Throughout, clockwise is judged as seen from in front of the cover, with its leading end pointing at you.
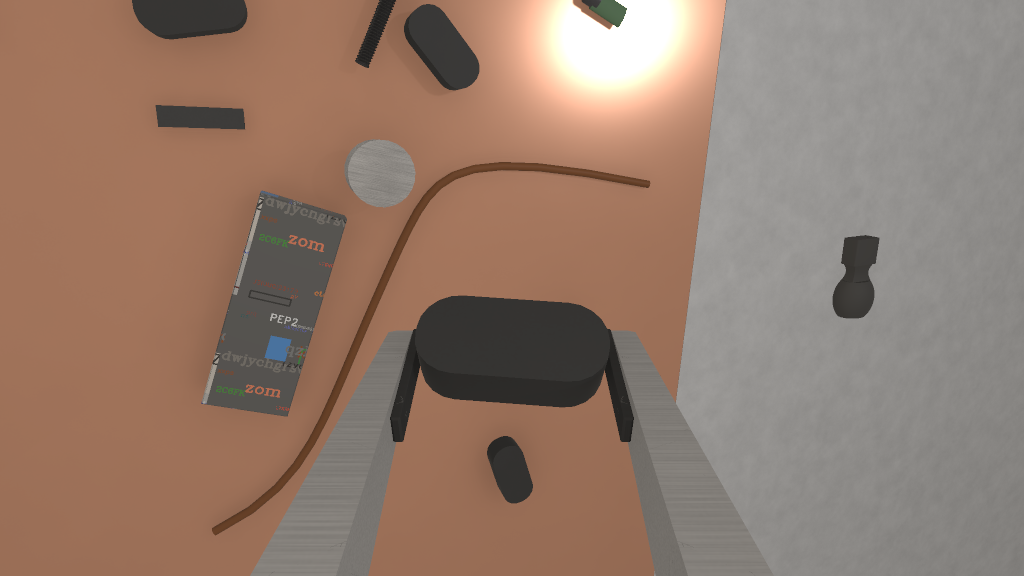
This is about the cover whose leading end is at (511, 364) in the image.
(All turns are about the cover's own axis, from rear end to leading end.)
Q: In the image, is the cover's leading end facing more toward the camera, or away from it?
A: Away

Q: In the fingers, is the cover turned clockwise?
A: No
